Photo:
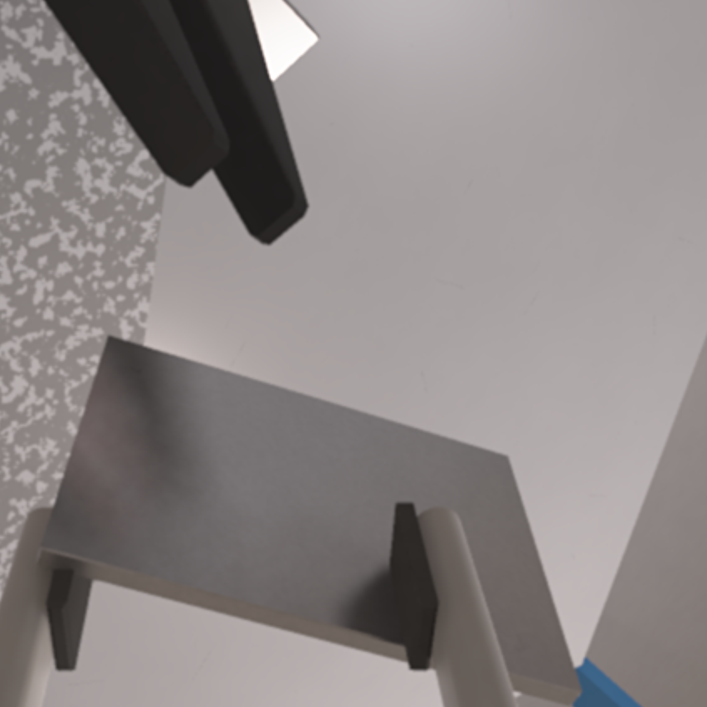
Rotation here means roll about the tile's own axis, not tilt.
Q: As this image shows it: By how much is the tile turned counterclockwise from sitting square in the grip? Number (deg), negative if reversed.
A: -18.4
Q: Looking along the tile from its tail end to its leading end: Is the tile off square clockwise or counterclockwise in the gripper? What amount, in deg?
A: 18.4° clockwise
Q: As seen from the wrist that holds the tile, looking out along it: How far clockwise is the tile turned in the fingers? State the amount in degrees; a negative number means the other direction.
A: 18.4
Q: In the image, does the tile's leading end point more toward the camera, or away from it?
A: away
